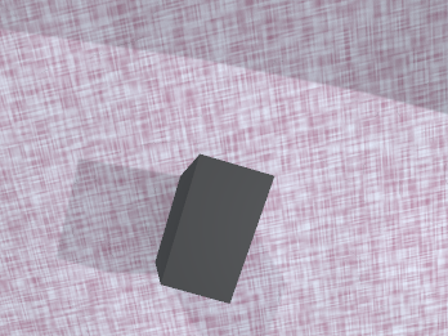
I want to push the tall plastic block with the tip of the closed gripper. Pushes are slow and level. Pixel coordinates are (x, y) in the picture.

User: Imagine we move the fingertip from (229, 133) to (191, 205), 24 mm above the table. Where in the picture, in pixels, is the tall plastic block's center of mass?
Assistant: (200, 229)

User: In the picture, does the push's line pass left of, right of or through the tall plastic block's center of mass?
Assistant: Left of it

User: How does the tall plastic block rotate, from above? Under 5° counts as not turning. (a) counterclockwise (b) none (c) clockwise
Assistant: a
